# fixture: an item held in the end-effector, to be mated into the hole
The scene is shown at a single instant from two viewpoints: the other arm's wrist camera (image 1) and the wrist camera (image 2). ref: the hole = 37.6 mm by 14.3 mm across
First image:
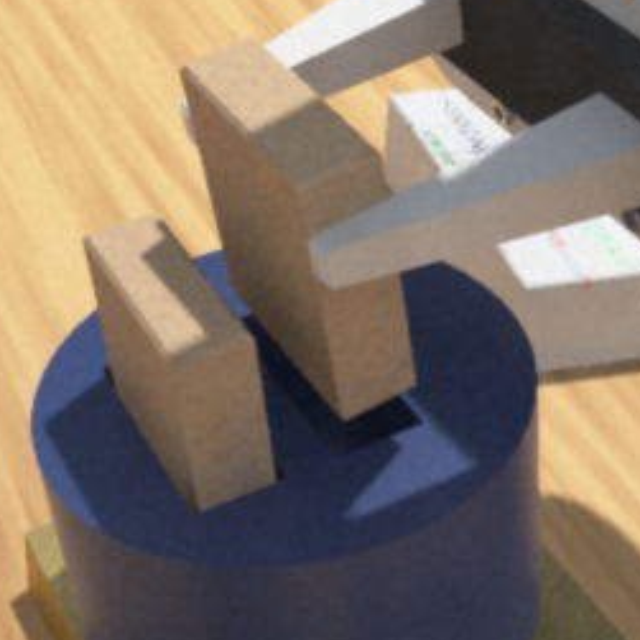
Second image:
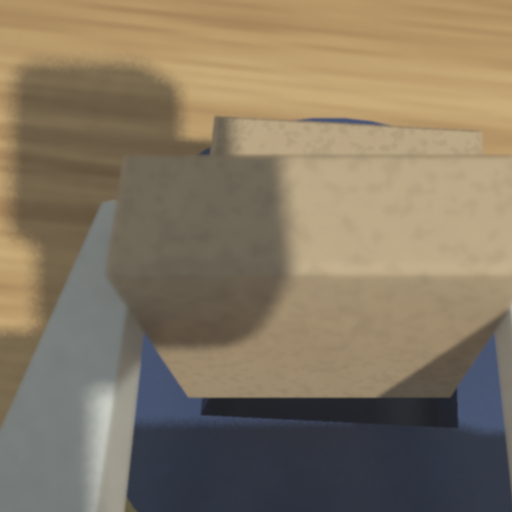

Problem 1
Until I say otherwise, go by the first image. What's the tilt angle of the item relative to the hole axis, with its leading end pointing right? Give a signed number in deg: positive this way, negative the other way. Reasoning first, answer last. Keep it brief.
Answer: Leading end at [321, 339]
30 mm back along its center line: [288, 174]
If it were straight, that would be at [299, 165]
The difference has a component of 12.8 px left
At about 7.43 px/mm, that's 12.8 / 7.43 = 1.7 mm
Its back end leans asin(1.7 / 30) = 3° that way, so its leading end points right
So: 3
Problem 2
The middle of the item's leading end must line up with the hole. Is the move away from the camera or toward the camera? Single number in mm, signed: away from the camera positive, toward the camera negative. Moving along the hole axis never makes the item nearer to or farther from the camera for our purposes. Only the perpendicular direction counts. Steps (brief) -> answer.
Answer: The first image: leading end at [321, 339], hole at [323, 369]
The second image: leading end at [319, 357], hole at [331, 372]
Let g be the gap along the axis, d the offset away from the first image's camera, and s the offset to the right in the first image
s ≈ 0.3 mm
In the first image it looks 4.5 mm out along the axis: 0.78 g + 0.63 d = 4.5
In the second image it looks -2.2 mm across the axis (right is positive): 0.98 d - 0.18 s = -2.2
Solving: g = 7.5 mm, d = -2.2 mm
So: 2.2
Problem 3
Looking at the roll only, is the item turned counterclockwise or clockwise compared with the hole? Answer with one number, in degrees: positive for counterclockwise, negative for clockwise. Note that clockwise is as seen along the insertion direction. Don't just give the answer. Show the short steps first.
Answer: Across its leading end, its midline runs from [290, 354] to [351, 324]
Matched to the hole, that would run from [289, 353] to [352, 325]
So it's rolled about 2° counterclockwise
So: 2
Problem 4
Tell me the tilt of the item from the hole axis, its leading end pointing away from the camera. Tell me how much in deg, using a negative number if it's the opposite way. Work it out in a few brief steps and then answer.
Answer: If it were straight, the item would be seen about 52° from end-on
It's seen about 49° from end-on
Its back end leans 52 - 49 = 3° toward the camera, so its leading end points away from the camera
So: 3
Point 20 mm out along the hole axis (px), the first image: [309, 261]
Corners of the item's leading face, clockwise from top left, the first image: [239, 294], [298, 267], [409, 387], [346, 419]
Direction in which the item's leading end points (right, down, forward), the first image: [0.16, 0.71, 0.69]
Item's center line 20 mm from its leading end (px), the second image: [319, 302]
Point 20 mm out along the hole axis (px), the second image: [339, 338]
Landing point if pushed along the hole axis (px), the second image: [317, 368]
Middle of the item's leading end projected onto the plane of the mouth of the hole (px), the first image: [325, 378]
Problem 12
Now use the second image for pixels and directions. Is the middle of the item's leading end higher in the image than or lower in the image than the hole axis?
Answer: Higher
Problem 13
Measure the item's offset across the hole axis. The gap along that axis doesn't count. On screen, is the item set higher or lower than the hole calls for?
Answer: higher
